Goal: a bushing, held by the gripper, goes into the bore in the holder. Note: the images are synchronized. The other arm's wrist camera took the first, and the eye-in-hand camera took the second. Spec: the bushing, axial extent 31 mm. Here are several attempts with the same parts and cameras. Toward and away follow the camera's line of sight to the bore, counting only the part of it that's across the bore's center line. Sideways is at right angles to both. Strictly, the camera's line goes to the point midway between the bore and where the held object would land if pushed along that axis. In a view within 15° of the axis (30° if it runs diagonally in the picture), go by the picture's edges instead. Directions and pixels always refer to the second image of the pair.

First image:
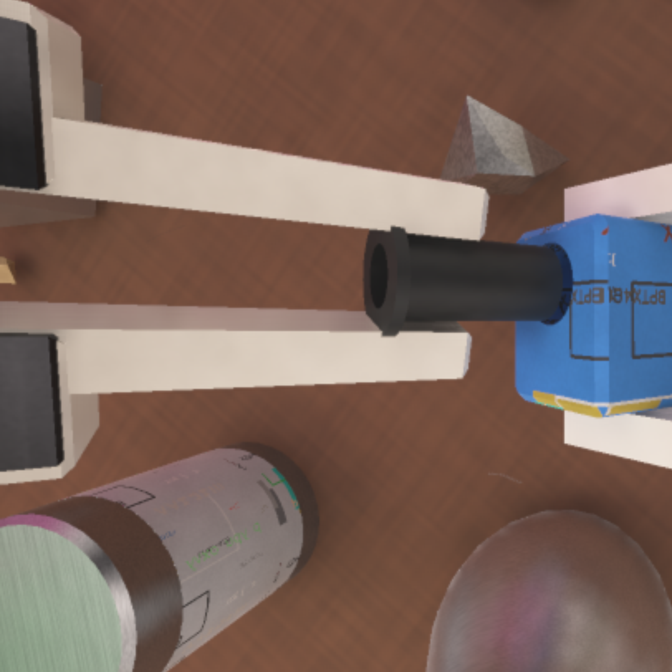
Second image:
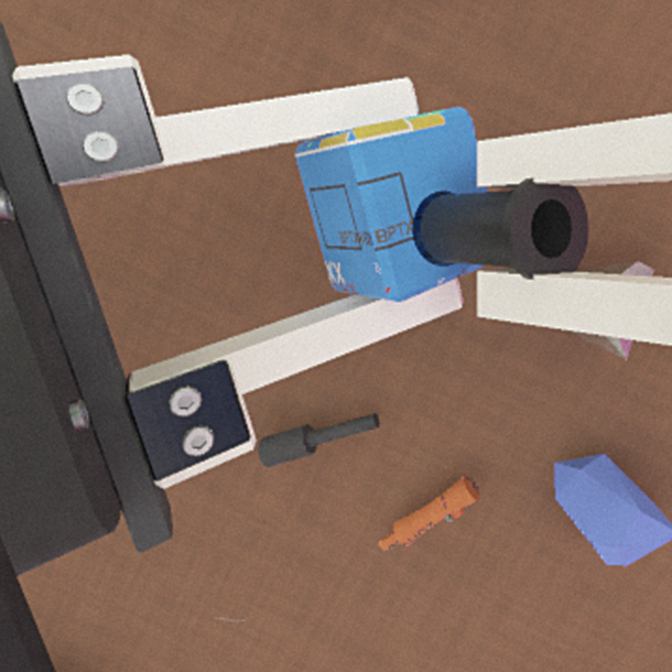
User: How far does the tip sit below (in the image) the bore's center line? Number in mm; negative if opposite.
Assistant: 0.0

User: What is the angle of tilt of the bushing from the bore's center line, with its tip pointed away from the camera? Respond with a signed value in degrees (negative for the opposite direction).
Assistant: 0

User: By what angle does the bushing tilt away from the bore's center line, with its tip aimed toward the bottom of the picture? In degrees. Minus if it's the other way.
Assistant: 0

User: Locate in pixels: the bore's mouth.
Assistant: x=444, y=228

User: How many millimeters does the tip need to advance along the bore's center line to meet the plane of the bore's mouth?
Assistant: 1.7 mm

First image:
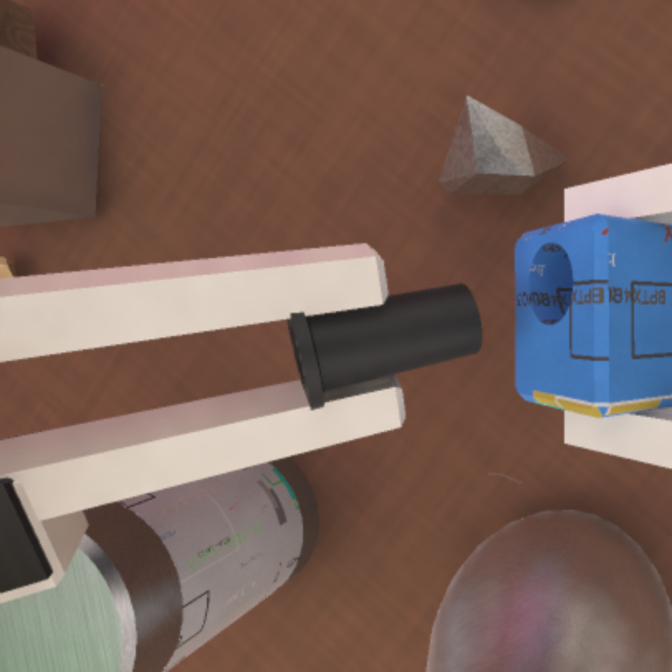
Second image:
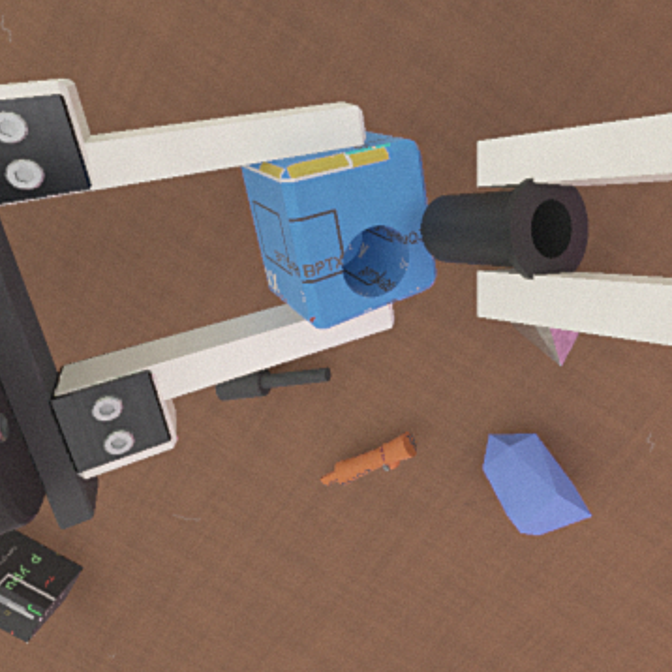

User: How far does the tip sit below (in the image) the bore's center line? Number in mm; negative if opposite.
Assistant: -12.9

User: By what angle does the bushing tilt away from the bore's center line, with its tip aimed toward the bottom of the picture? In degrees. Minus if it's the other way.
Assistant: 11

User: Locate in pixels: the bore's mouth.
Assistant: x=377, y=261

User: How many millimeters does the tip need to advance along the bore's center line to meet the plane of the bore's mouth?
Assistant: 11.9 mm

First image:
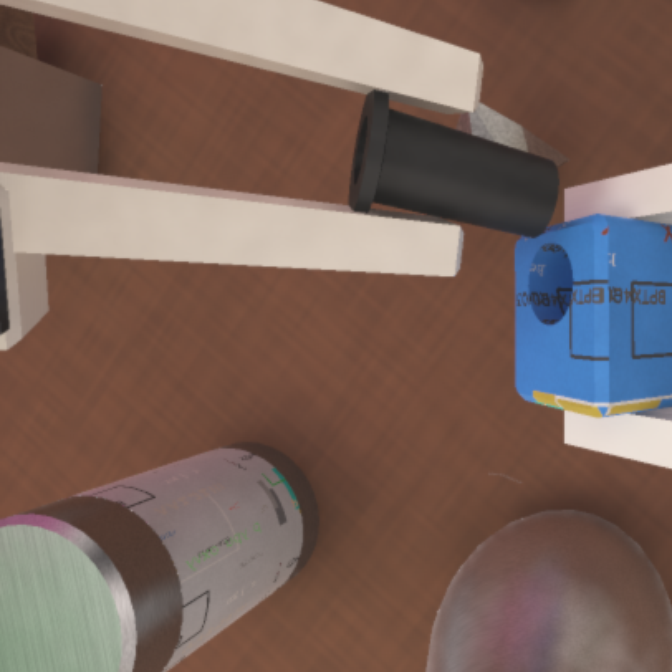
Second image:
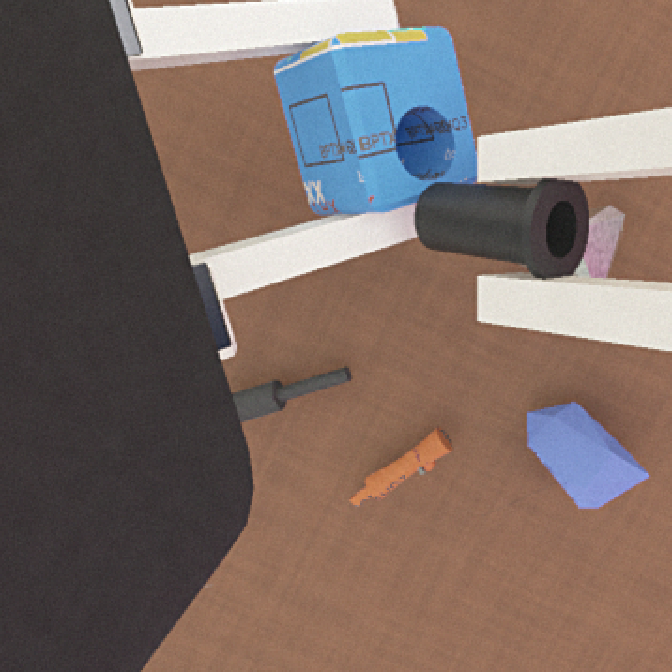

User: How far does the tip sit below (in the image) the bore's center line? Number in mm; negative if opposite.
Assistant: 15.8

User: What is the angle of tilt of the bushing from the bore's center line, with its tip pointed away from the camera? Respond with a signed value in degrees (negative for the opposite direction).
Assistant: -6

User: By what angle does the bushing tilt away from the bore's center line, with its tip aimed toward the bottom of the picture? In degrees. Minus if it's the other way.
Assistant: -6

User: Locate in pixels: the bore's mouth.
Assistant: x=426, y=143

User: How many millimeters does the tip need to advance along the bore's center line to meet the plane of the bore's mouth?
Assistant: 5.3 mm

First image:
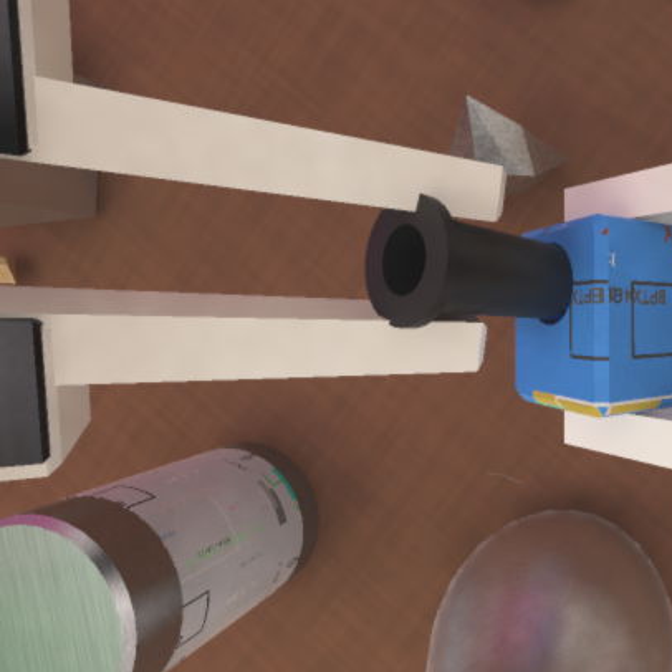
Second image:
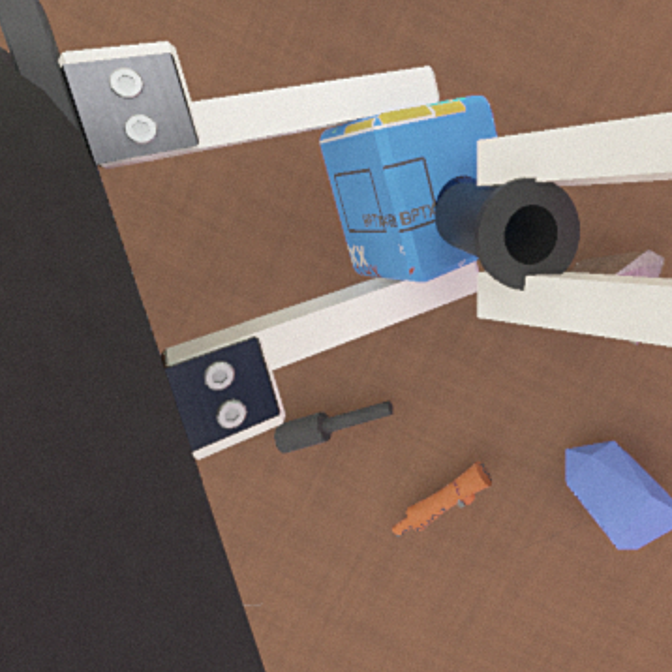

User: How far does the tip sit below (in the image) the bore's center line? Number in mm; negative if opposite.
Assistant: 0.8

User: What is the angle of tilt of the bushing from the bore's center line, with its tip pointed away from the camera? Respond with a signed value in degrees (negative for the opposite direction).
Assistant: 16

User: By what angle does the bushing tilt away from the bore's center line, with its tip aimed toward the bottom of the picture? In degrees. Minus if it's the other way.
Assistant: -7

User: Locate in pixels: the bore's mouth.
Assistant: x=465, y=212

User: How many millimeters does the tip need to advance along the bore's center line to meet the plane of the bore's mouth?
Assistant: 2.6 mm

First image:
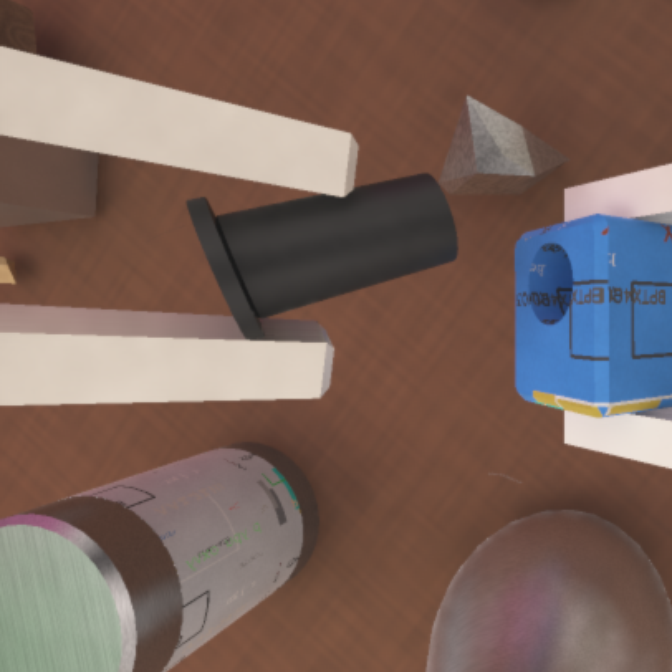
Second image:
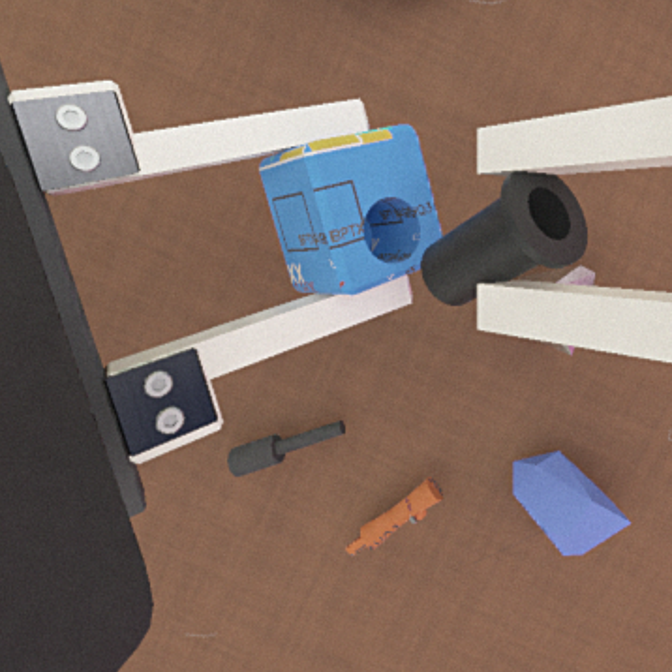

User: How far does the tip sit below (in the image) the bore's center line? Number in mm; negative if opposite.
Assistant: 10.4

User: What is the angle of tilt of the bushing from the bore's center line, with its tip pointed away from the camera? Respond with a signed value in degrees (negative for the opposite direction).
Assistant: -1

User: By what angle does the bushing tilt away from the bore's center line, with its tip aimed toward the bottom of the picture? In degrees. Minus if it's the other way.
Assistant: 20

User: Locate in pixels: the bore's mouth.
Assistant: x=392, y=230

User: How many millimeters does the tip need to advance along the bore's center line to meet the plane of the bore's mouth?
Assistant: 24.3 mm

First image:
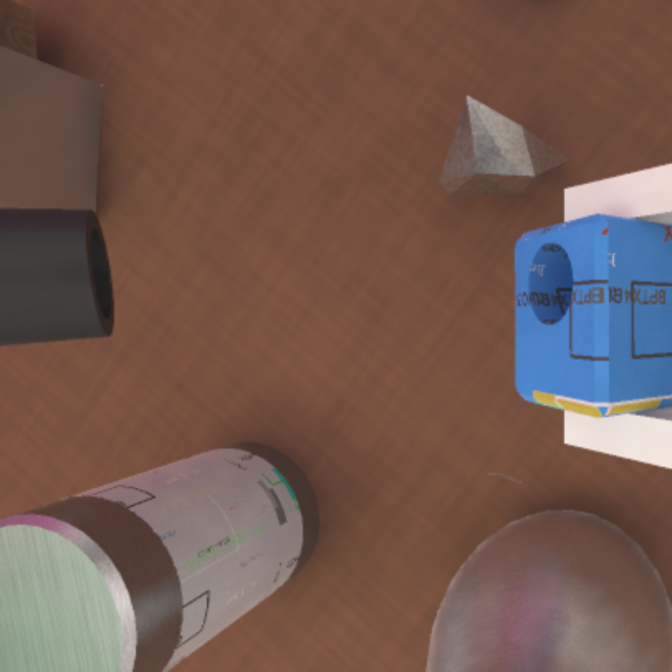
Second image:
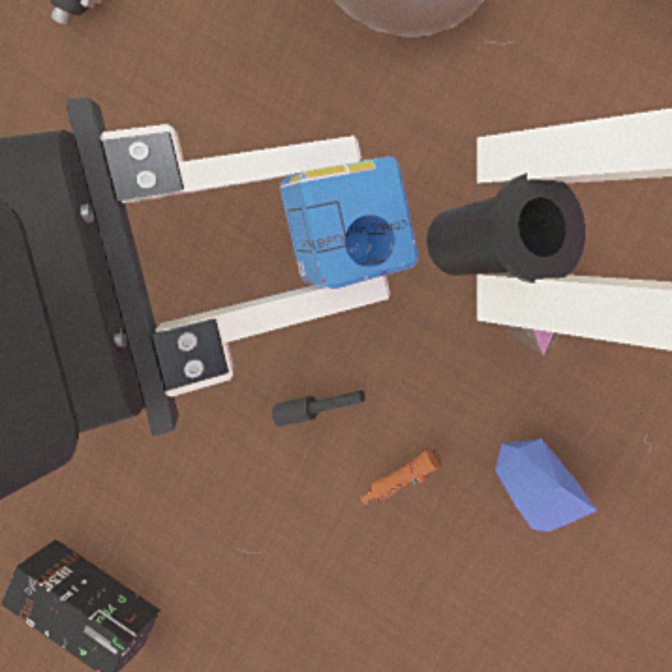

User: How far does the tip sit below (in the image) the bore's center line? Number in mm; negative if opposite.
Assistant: -0.2

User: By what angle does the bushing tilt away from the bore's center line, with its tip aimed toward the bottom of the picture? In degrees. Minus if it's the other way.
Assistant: 6

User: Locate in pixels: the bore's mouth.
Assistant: x=370, y=240

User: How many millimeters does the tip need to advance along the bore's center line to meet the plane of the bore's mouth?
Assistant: 64.3 mm
